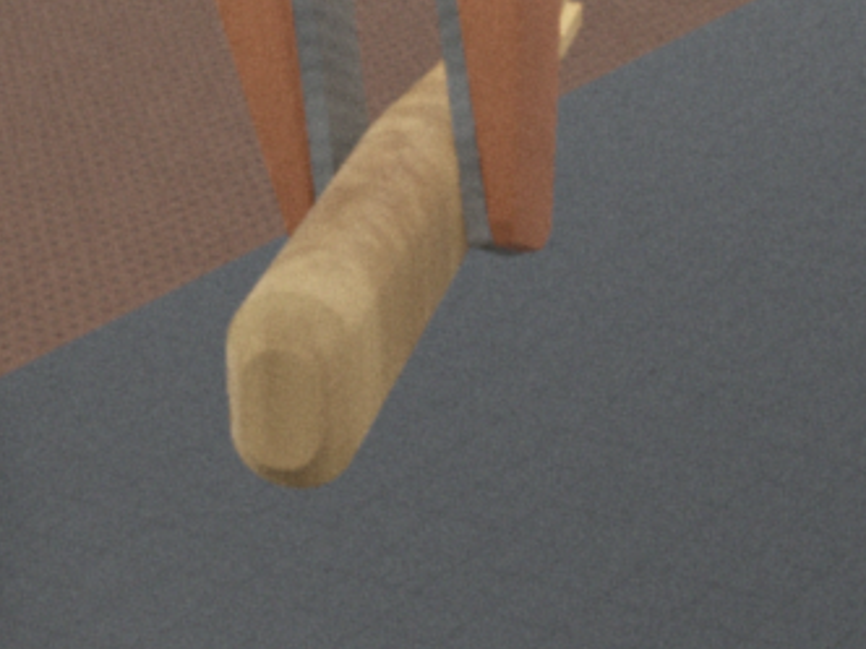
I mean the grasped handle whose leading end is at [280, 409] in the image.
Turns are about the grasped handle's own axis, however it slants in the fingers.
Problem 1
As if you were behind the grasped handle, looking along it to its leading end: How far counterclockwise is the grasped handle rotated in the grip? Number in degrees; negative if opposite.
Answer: 12
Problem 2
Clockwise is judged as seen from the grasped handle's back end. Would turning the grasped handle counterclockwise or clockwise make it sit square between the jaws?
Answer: Clockwise
